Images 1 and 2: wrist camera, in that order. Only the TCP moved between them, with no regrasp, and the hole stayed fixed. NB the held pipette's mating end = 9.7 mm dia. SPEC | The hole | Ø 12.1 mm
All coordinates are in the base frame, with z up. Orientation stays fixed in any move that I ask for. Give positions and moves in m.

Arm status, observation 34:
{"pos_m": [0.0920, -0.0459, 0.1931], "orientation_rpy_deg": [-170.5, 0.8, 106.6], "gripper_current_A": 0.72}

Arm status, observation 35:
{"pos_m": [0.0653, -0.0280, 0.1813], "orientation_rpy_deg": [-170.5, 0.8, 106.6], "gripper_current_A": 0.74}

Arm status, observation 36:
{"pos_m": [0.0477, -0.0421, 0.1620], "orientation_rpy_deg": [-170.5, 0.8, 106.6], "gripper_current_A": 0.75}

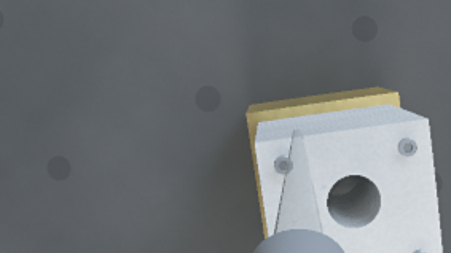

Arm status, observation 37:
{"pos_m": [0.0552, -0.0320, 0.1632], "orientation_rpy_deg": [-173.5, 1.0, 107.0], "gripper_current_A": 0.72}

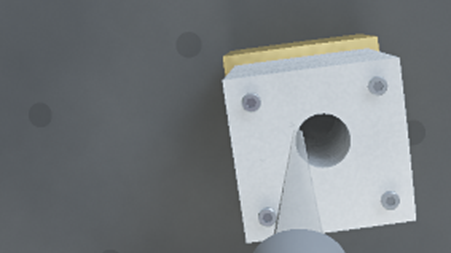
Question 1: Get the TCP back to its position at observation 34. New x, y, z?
[0.0920, -0.0459, 0.1931]

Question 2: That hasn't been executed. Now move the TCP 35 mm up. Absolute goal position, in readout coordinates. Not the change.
[0.0552, -0.0320, 0.1982]
